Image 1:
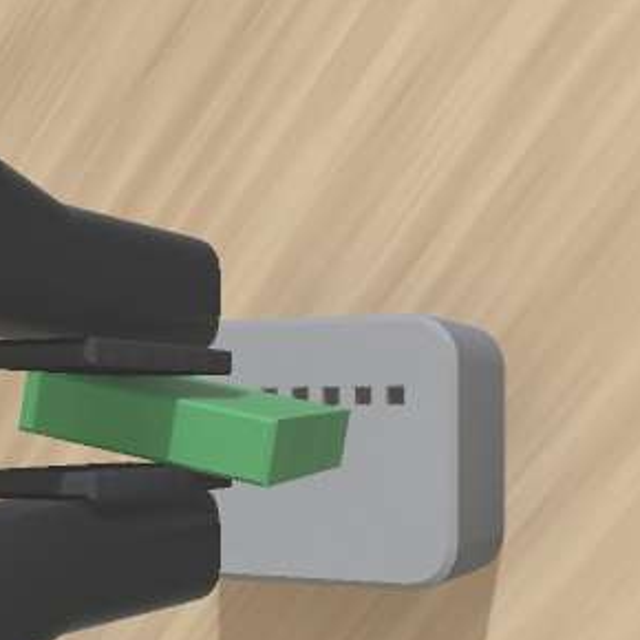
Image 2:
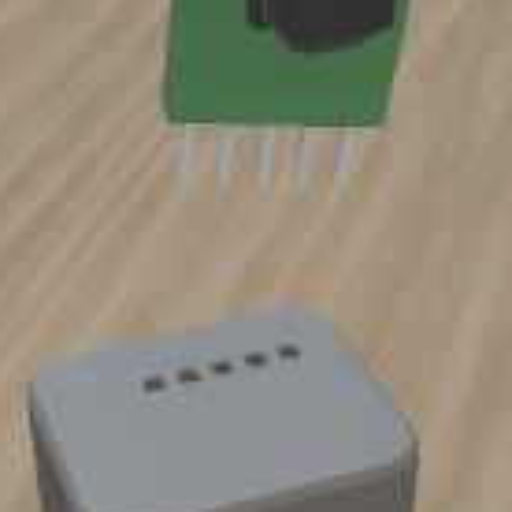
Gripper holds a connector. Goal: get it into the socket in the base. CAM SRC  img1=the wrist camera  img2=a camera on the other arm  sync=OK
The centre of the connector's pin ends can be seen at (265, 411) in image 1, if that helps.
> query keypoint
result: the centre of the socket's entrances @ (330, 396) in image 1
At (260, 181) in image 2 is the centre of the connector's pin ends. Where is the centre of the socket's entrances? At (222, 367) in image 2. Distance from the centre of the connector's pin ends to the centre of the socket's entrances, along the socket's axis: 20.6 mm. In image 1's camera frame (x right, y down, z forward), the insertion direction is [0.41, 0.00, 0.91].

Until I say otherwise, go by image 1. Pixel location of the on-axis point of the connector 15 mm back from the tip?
(194, 419)
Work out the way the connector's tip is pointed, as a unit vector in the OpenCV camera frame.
[0.29, -0.04, 0.95]
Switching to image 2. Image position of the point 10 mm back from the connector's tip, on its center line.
(277, 75)
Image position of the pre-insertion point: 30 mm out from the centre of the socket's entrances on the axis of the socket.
(217, 81)
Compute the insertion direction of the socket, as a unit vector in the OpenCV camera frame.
[0.06, 0.79, 0.60]
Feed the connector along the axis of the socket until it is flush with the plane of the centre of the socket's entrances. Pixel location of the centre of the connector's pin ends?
(260, 369)
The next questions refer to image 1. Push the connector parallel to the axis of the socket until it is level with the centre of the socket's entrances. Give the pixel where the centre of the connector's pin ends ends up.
(360, 412)
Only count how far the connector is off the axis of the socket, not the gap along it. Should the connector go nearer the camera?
No
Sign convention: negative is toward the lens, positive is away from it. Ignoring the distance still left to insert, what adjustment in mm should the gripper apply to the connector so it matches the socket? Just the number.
3.4
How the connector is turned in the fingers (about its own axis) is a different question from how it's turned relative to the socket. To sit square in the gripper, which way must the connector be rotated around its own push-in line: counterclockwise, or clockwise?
It must be rotated counterclockwise, by 12 degrees.
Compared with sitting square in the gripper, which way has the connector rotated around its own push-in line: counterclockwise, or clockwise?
It has rotated clockwise, by 12 degrees.
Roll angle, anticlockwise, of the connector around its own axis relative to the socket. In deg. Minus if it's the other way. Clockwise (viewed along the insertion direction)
-12
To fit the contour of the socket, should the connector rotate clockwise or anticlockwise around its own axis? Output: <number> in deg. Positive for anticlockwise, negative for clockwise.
12
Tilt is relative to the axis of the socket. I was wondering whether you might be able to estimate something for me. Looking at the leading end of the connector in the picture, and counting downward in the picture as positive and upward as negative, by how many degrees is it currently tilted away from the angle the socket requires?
-2°
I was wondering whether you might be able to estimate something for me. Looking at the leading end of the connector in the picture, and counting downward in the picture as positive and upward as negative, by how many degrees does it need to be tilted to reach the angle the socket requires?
+2°
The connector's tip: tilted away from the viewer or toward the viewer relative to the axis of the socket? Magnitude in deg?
7 degrees away
